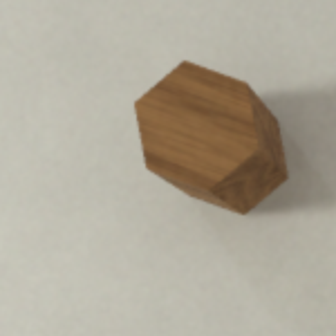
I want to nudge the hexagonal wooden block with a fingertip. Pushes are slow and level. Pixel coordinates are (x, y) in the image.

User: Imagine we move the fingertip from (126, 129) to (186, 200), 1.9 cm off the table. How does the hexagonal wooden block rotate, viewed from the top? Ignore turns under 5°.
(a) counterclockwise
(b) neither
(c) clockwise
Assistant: a
